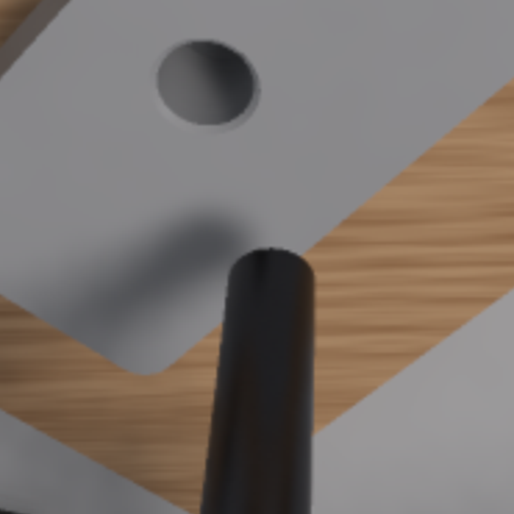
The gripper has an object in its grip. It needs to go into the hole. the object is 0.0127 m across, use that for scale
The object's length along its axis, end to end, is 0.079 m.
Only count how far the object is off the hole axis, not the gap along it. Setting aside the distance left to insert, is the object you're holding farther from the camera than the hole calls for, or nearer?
Farther
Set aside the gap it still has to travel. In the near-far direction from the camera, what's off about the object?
It's too far from the camera.
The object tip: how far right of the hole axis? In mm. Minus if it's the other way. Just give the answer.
13
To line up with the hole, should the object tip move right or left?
left
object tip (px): (272, 282)
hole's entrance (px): (205, 88)
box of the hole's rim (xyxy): [155, 44, 253, 128]
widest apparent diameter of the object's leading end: 88 px
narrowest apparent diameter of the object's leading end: 67 px
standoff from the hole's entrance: 20 mm
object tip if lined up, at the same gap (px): (190, 162)
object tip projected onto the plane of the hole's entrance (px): (277, 202)
